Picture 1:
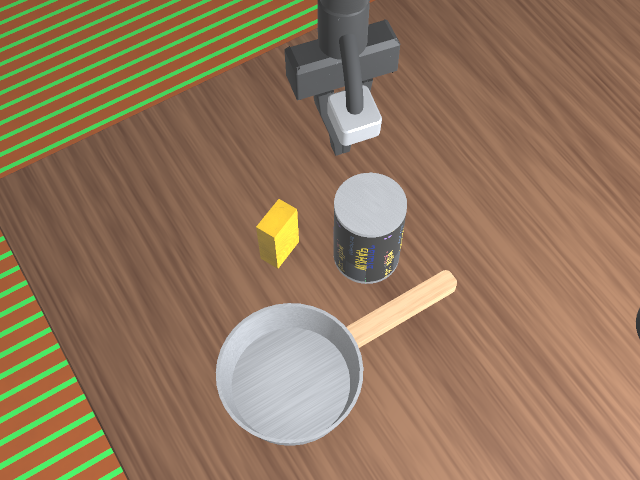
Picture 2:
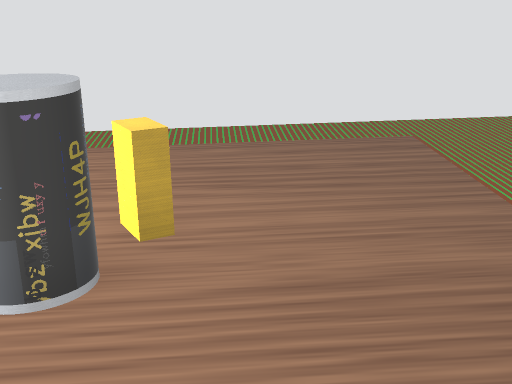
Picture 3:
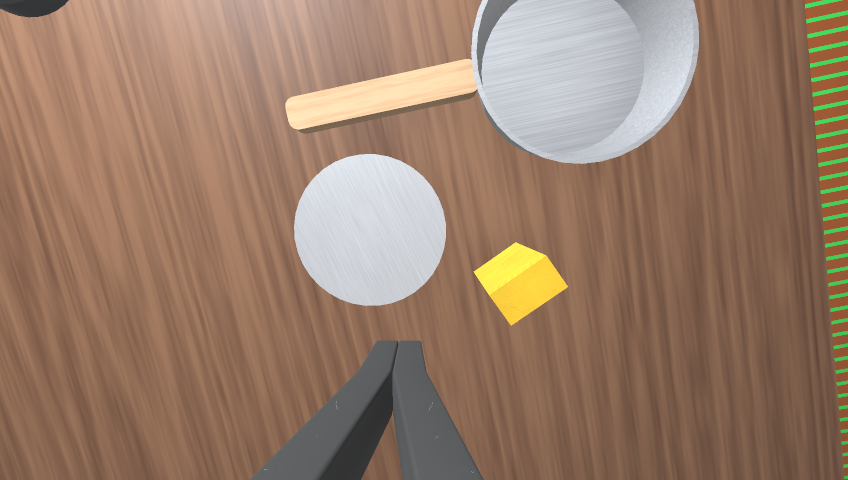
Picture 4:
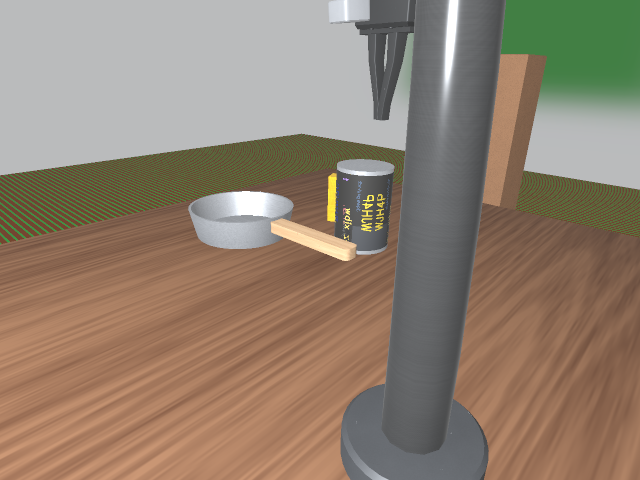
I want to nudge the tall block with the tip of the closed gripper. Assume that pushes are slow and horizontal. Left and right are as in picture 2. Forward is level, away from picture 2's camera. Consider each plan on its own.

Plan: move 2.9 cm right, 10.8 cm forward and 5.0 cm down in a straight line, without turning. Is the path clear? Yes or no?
Yes

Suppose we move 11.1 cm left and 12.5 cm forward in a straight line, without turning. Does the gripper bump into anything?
No.
